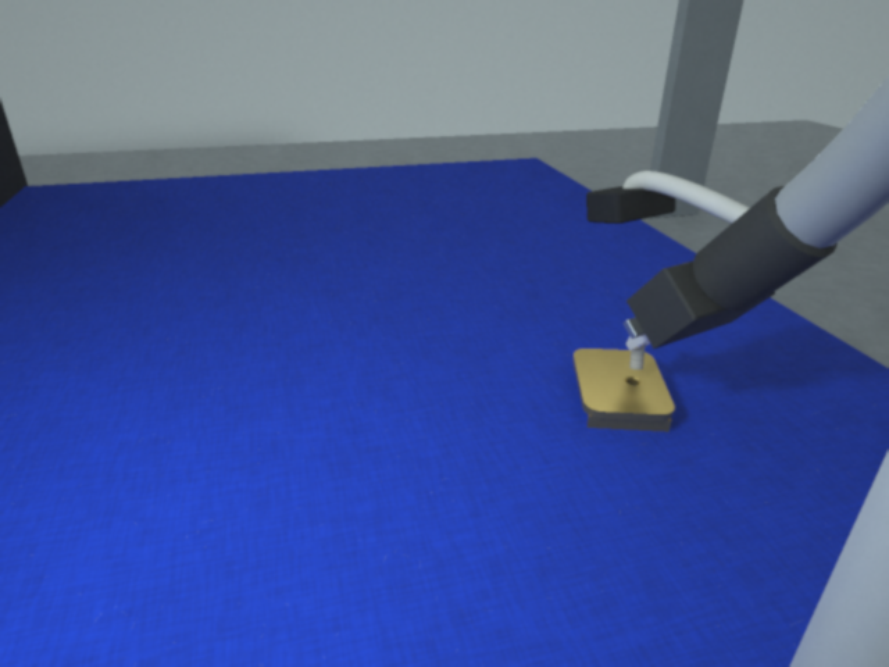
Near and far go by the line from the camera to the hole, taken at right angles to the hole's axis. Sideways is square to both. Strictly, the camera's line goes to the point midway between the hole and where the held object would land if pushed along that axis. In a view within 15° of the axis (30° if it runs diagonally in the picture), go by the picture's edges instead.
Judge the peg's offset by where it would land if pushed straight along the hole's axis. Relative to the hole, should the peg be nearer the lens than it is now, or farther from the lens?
Nearer

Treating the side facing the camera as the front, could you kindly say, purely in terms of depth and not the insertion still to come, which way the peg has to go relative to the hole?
Toward the front
